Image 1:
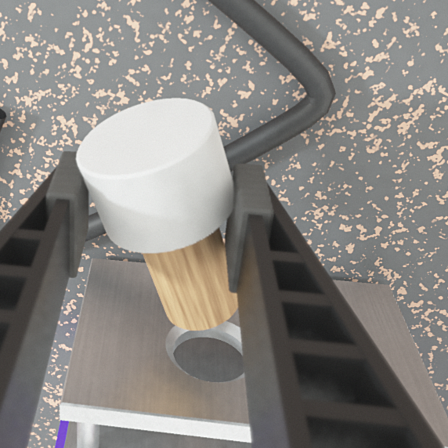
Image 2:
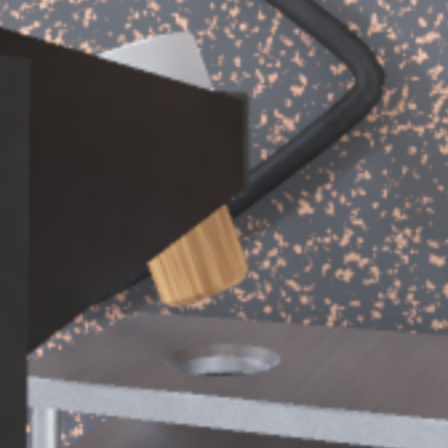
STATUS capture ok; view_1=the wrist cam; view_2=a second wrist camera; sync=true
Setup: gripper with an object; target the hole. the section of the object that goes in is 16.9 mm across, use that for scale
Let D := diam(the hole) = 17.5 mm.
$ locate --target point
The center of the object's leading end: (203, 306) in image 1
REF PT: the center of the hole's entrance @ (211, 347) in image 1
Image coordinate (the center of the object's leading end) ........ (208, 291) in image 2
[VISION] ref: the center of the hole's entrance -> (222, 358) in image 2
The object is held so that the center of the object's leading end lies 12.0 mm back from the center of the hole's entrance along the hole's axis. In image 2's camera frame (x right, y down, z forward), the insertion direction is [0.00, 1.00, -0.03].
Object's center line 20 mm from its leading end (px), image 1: (179, 238)
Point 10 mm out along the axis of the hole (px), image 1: (215, 314)
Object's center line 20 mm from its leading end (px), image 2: (171, 189)
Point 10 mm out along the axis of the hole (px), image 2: (222, 303)
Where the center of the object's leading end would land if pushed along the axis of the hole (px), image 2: (207, 357)
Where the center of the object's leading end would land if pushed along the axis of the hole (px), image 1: (198, 346)

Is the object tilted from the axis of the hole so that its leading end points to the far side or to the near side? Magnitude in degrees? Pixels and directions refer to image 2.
3° to the near side

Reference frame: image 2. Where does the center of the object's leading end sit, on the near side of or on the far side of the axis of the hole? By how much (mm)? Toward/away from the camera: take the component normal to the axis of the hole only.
1.1 mm to the far side

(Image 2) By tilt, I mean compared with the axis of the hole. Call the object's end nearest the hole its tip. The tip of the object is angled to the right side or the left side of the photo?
It is angled to the right side.

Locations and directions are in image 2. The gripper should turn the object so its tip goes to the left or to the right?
So the tip goes to the left.
